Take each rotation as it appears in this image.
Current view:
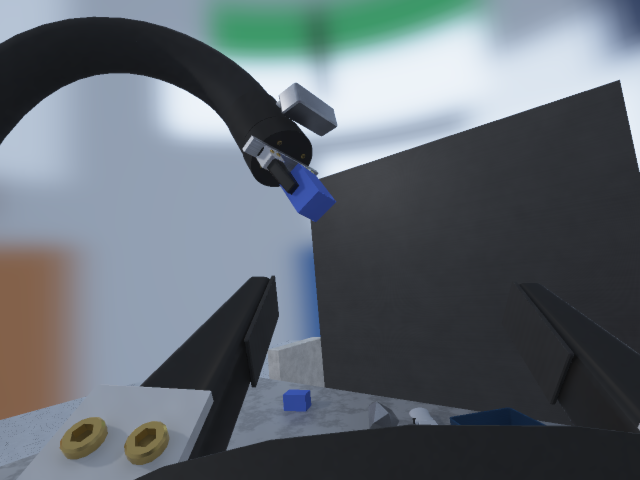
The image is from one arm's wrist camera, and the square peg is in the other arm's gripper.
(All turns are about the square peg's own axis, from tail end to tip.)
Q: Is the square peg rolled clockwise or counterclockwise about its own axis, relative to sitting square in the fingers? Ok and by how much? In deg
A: 5 degrees clockwise
